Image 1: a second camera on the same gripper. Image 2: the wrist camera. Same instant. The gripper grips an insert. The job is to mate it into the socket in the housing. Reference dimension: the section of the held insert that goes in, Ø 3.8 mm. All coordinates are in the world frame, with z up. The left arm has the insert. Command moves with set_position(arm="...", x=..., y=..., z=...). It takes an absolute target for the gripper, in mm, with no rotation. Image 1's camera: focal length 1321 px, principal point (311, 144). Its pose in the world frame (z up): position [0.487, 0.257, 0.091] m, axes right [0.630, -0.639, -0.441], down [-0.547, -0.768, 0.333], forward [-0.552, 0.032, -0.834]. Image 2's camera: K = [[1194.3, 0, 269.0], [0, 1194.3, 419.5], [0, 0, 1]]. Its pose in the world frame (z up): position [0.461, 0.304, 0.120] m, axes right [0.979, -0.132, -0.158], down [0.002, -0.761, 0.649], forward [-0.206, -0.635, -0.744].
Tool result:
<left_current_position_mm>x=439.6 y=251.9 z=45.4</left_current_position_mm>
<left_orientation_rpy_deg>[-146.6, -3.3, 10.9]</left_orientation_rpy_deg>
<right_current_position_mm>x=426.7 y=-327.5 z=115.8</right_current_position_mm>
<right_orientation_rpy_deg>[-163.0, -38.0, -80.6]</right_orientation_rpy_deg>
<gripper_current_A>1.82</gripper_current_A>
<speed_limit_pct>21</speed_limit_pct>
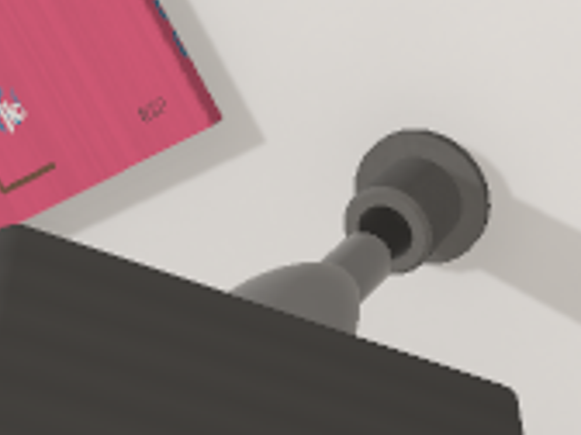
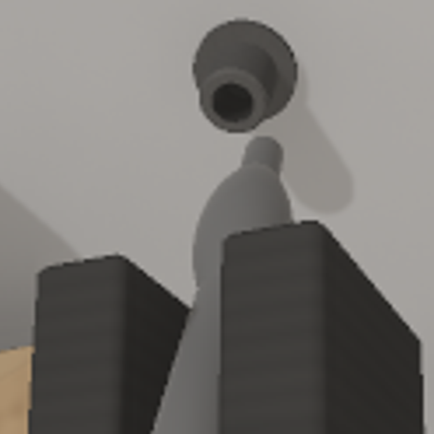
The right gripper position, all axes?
x=426.7 y=-327.5 z=115.8

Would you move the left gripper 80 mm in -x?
set_position(arm="left", x=359.6, y=251.9, z=45.4)

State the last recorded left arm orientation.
[-146.6, -3.3, 10.9]
